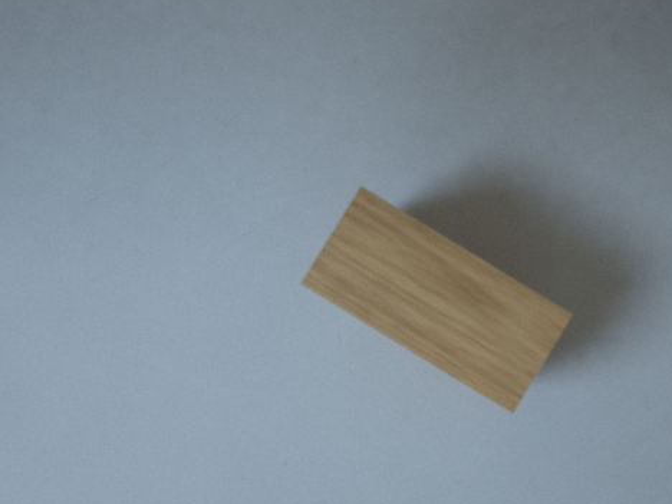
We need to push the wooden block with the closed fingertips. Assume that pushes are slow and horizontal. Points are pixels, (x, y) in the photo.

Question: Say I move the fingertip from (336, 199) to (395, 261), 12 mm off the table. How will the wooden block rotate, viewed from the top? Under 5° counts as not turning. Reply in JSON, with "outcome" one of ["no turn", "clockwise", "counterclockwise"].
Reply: {"outcome": "no turn"}
